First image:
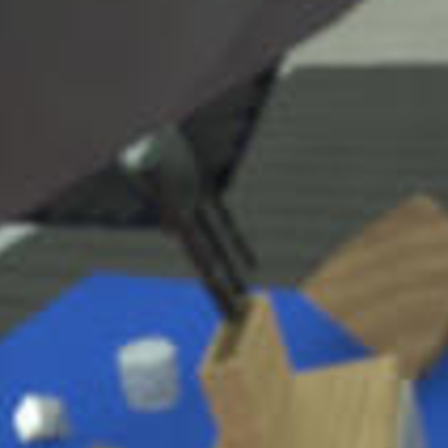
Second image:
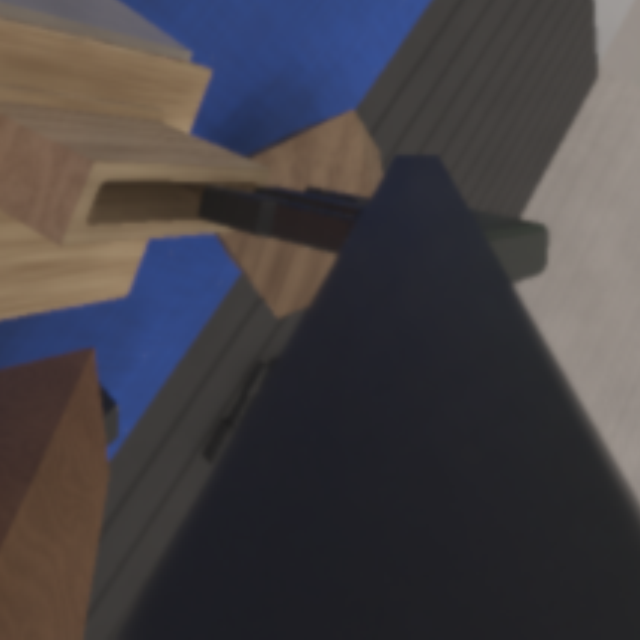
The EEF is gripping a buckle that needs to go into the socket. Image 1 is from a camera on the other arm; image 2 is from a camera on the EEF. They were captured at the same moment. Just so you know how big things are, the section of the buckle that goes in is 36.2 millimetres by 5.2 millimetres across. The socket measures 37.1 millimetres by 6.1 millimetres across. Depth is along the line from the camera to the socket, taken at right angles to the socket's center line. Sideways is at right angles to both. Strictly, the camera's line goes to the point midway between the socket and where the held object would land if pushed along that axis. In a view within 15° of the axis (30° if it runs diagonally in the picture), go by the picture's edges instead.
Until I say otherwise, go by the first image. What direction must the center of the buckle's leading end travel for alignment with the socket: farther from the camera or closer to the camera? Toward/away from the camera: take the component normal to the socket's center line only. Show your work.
The first image: leading end at x=244, y=293, socket at x=234, y=330
The second image: leading end at x=262, y=201, socket at x=184, y=200
Let g be the gap along the axis, d the offset away from the first image's camera, and s the offset to the right in the first image
s ≈ 5.5 mm
In the first image it looks 8.5 mm out along the axis: 0.93 g + 0.38 d = 8.5
In the second image it looks -5.5 mm across the axis (down is positive): -0.56 d + 0.83 s = -5.5
Solving: g = 1.8 mm, d = 18.0 mm
Answer: closer
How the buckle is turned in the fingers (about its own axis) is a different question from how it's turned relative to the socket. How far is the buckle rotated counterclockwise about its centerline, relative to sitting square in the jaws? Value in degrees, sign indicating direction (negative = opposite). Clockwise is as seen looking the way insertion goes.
-19
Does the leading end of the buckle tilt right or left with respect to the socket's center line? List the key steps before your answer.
Leading end at x=244, y=293
30 mm back along its center line: x=191, y=197
If it were straight, that would be at x=210, y=188
The difference has a component of 20.3 px left
At about 3.85 px/mm, that's 20.3 / 3.85 = 5.3 mm
Its back end leans asin(5.3 / 30) = 10° that way, so its leading end points right
Answer: right
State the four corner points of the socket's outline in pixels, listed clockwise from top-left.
x=237, y=302, x=257, y=297, x=232, y=361, x=208, y=366
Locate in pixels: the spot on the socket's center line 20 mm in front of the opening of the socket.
x=210, y=259
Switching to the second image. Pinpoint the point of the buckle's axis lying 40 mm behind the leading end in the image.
x=468, y=248
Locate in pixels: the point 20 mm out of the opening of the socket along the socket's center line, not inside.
x=284, y=250
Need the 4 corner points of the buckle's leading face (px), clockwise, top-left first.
x=204, y=185, x=315, y=186, x=310, y=214, x=196, y=219
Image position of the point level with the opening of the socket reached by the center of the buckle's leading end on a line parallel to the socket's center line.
x=254, y=197
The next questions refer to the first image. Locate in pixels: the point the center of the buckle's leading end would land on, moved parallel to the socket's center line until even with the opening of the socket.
x=246, y=300
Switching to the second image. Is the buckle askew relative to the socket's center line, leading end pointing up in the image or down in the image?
down
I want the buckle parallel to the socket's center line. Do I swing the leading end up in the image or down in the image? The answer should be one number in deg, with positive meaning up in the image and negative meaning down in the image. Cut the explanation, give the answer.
+9
